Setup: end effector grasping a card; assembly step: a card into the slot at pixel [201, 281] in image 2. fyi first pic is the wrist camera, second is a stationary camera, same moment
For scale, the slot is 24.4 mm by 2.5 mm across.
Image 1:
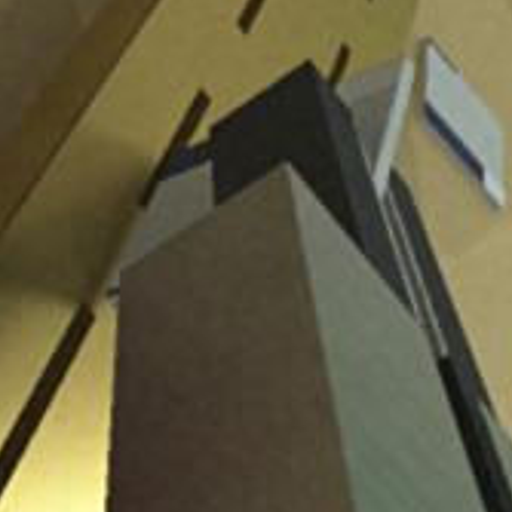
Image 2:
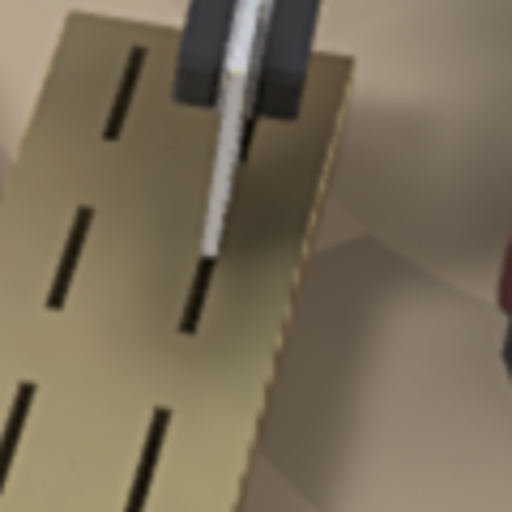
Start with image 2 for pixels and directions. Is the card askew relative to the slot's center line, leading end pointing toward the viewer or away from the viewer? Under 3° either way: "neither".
neither

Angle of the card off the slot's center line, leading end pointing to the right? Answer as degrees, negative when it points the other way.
-0.3

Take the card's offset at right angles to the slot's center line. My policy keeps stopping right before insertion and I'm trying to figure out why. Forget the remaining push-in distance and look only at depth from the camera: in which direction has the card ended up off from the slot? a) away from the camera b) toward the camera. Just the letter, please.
a

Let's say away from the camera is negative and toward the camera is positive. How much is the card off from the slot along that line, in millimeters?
-15.7 mm
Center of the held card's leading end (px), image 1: [145, 228]
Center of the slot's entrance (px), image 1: [176, 147]
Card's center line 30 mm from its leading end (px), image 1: [375, 137]
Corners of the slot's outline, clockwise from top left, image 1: [200, 85], [211, 100], [149, 218], [136, 201]
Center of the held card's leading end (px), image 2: [219, 206]
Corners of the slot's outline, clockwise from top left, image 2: [208, 228], [225, 231], [194, 335], [177, 332]
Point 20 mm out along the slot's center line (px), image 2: [219, 169]
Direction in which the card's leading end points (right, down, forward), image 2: [0.03, 0.70, 0.71]
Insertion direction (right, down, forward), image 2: [0.03, 0.69, 0.72]
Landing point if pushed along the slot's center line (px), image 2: [217, 214]
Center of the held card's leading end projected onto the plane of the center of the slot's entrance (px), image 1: [135, 232]
